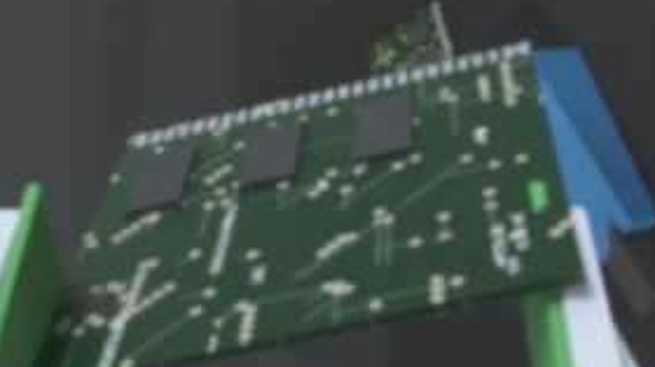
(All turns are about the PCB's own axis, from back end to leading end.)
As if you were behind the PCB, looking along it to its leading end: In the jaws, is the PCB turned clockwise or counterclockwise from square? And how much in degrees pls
counterclockwise, 15°
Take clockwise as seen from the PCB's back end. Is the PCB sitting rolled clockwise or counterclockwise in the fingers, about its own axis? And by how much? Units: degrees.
counterclockwise, 15°
